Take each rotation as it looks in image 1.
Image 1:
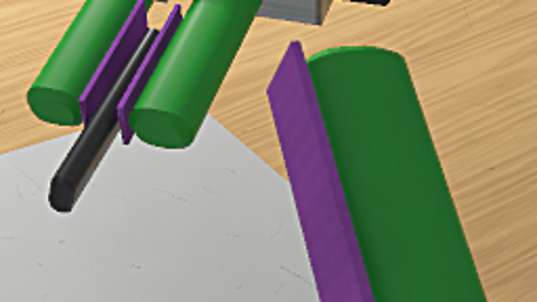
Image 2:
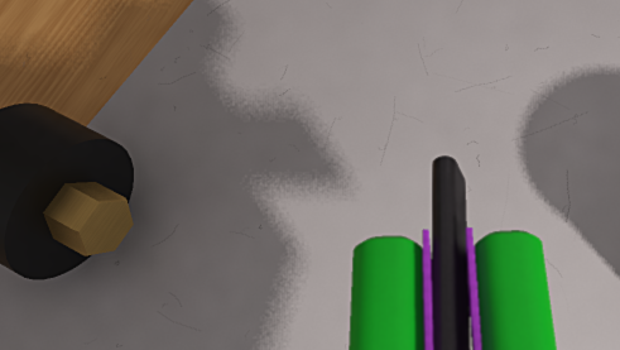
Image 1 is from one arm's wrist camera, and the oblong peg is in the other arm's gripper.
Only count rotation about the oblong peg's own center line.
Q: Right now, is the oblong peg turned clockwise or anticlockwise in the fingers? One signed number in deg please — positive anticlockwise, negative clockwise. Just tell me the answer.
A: -17
